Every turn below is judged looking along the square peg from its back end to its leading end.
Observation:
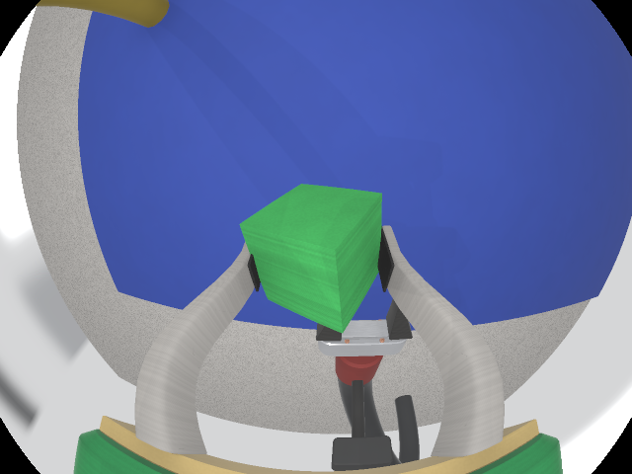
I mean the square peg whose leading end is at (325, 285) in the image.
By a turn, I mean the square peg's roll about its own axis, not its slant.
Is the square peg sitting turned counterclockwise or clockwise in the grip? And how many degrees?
clockwise, 31°

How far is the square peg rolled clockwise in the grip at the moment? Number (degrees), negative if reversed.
31
